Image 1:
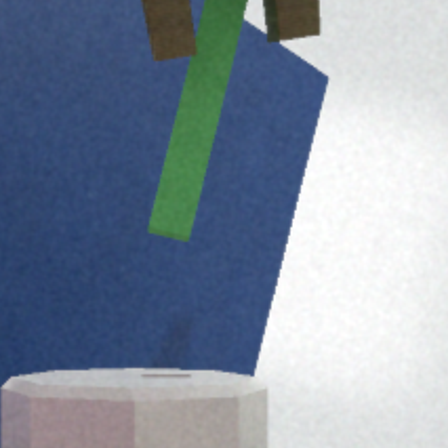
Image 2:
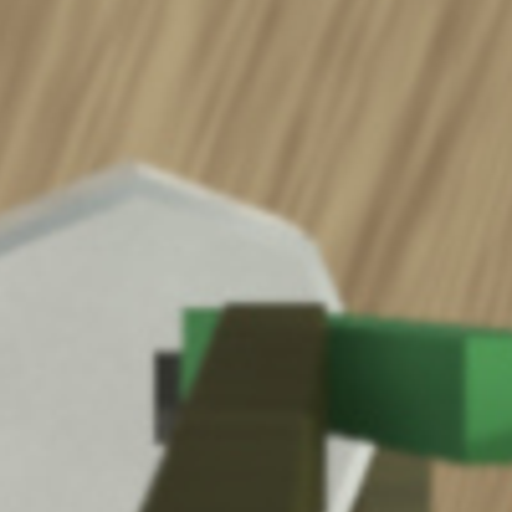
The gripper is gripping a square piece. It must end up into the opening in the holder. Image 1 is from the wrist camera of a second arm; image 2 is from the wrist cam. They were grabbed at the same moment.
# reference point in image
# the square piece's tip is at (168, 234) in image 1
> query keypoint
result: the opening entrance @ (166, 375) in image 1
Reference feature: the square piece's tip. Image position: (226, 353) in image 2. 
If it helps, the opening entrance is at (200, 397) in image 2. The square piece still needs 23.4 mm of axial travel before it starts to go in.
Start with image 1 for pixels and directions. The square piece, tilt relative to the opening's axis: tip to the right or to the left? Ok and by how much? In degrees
13.8° left
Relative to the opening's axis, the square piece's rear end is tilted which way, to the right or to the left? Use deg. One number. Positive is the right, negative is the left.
13.8
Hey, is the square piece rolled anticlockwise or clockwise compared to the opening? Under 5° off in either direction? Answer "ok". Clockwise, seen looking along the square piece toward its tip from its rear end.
ok
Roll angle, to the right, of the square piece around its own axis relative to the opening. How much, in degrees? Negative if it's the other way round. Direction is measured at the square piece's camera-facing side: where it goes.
-1.1
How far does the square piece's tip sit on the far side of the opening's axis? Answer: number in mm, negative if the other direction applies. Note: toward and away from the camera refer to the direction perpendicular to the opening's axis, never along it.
6.7
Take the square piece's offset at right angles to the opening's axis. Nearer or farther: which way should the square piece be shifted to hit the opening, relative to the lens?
Nearer
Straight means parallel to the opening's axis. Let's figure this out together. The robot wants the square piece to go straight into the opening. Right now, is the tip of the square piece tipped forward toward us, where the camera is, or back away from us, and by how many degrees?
Forward toward us, 4.3 degrees.
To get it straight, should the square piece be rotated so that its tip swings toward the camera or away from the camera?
Away from the camera
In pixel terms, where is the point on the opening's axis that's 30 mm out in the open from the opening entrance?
(166, 191)
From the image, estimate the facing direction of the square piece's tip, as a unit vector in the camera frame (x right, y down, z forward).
[-0.24, 0.97, -0.07]
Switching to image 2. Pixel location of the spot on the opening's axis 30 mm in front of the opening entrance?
(225, 455)
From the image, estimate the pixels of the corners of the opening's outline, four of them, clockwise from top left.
(153, 351), (247, 348), (248, 442), (153, 446)
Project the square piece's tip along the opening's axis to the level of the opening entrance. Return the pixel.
(207, 319)
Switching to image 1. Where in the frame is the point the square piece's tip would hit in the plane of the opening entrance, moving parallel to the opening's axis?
(168, 372)
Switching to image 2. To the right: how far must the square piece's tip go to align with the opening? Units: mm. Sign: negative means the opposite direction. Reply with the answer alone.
-0.5
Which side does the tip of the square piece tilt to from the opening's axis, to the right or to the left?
left
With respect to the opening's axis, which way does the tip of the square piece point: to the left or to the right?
left
